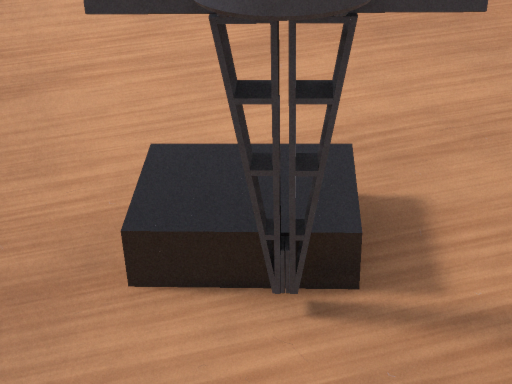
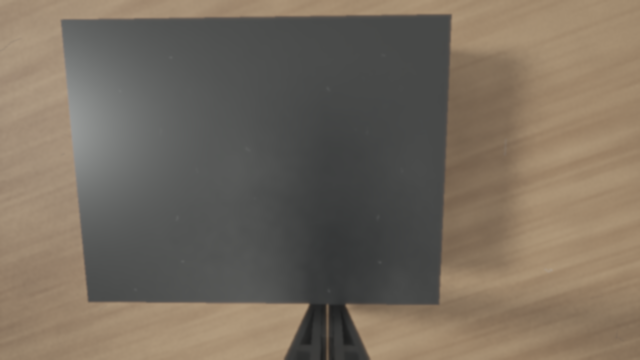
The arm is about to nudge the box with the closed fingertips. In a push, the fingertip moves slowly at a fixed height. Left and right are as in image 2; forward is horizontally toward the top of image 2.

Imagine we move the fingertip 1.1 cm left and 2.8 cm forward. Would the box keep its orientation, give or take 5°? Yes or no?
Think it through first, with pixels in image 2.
The push goes from (327, 311) to (292, 227).
In image 2, it goes mostly up.
The center of mass is at (267, 164).
The push's line passes through the center of mass.
Pushing up, through the center of mass, slides it with almost no turn.
Answer: Yes
